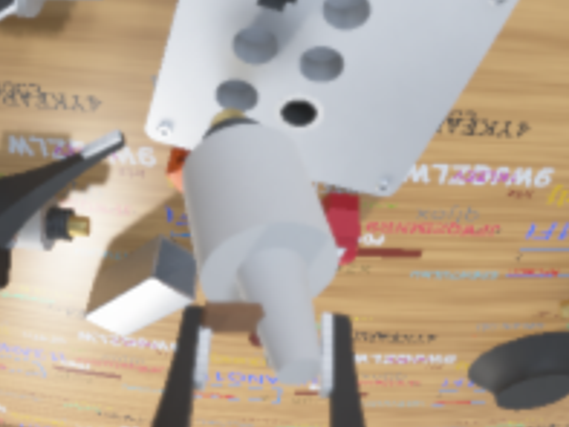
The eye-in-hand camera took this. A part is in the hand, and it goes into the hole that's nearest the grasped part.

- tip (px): (229, 124)
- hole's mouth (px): (236, 96)
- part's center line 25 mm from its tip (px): (245, 184)
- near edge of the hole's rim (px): (239, 79)
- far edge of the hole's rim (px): (234, 112)
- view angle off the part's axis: 37 degrees
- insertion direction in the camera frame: [0.04, -0.63, 0.77]
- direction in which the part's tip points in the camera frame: [-0.22, -0.52, 0.82]
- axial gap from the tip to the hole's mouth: 10 mm
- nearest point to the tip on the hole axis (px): (233, 121)
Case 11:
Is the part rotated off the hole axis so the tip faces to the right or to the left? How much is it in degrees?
left, 14 degrees
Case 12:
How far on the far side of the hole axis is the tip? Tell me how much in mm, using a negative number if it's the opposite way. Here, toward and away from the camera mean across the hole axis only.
1
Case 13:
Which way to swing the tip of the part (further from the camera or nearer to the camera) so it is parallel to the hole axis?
nearer
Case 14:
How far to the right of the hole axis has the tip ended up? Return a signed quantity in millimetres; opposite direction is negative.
-1
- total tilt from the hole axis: 17 degrees
